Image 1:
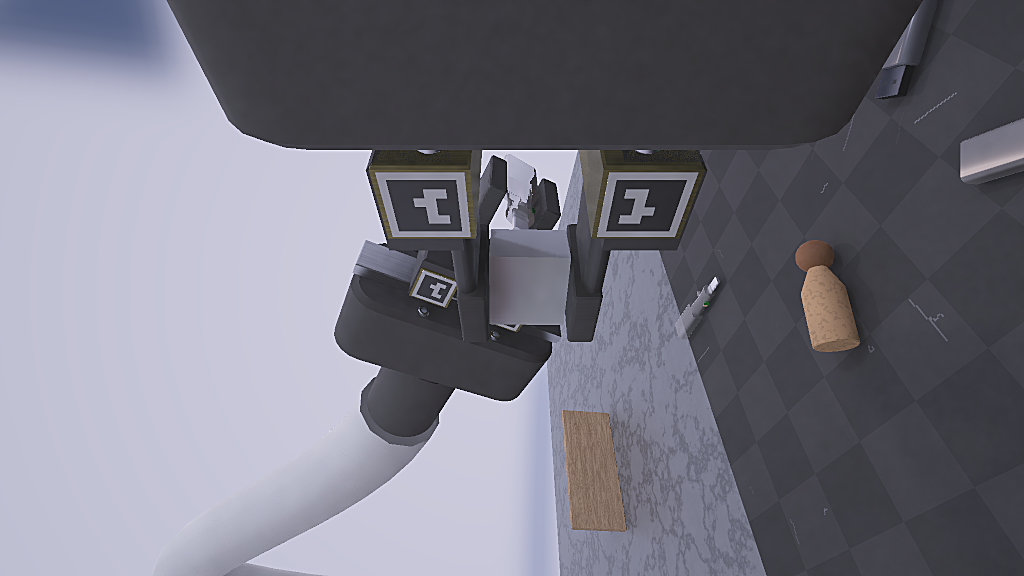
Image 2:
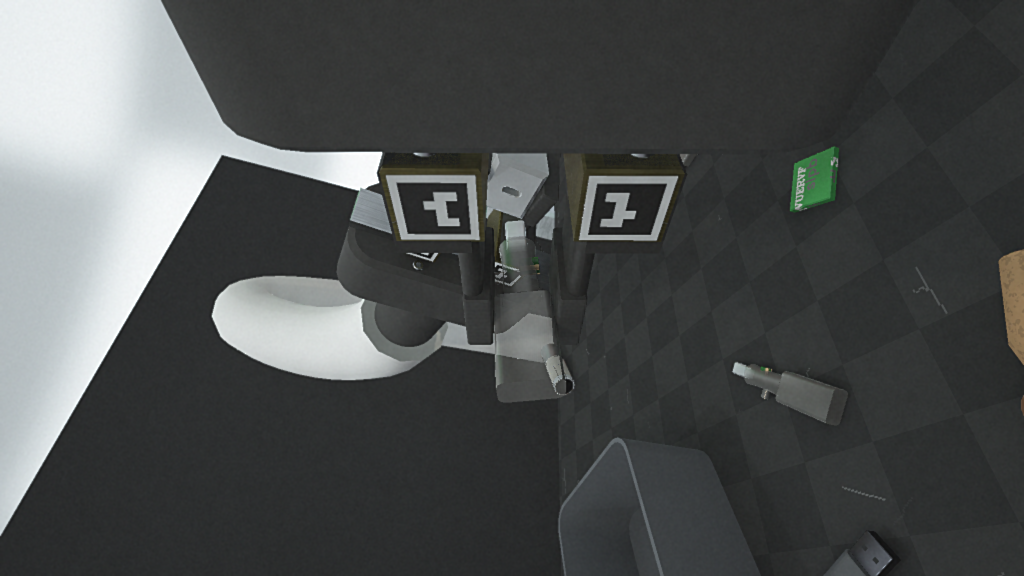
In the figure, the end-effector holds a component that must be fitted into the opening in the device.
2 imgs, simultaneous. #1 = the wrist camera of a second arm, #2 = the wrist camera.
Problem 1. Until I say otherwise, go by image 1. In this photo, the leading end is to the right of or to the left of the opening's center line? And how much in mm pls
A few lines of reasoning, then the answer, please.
Leading end at (520, 232), opening at (528, 259)
Gap along the axis ≈ 24.3 mm
Pushed straight in, it lands at (522, 272)
Its miss has a component of 7.4 px to the left
Scale that way ≈ 3.35 px/mm
Offset = 7.4 / 3.35 = 2.2 mm
=> 2.2 mm left
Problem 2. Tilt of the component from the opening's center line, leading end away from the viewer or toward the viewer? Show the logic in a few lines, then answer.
Leading end at (520, 232)
50 mm back along its center line: (518, 180)
If it were straight, that would be at (518, 173)
The difference has a component of 7.2 px away from the viewer
At about 2.2 px/mm, that's 7.2 / 2.2 = 3.3 mm
Its tail end leans asin(3.3 / 50) = 4° that way, so its leading end points toward the viewer
=> Toward
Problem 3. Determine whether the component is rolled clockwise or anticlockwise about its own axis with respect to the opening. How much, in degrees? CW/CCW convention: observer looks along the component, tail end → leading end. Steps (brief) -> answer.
Across its leading end, its midline runs from (512, 227) to (528, 236)
Matched to the opening, that would run from (511, 232) to (530, 232)
So it's rolled about 29° anticlockwise
=> 29° anticlockwise
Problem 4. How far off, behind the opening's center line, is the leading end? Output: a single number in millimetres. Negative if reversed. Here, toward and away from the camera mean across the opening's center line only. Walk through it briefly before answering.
Image 1: leading end at (520, 232), opening at (528, 259)
Image 2: leading end at (514, 223), opening at (511, 192)
Let g be the gap along the axis, d the offset away from image 1's camera, and s the offset to the right in image 1
s ≈ -2.2 mm
In image 1 it looks 9.5 mm out along the axis: 0.55 g - 0.84 d - 0.01 s = 9.5
In image 2 it looks 0.5 mm across the axis (right is positive): 0.52 d + 0.85 s = 0.5
Solving: g = 24.2 mm, d = 4.6 mm
=> 4.6
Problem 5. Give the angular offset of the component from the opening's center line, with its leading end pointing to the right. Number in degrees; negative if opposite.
0
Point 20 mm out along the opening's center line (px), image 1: (527, 226)
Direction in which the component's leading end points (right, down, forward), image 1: [0.01, 0.55, -0.84]
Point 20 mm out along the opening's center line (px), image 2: (513, 226)
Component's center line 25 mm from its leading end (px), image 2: (519, 274)
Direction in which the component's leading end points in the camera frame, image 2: [-0.06, -0.70, 0.71]
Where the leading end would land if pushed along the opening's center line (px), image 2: (512, 180)
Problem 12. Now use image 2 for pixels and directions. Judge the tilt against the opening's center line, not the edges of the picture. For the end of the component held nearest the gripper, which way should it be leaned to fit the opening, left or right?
left
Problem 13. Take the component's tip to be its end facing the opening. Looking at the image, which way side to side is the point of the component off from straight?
Left
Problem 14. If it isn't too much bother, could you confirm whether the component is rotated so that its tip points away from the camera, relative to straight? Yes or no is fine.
Yes
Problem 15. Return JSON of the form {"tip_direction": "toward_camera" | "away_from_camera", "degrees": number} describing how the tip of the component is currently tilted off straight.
{"tip_direction": "away_from_camera", "degrees": 3}
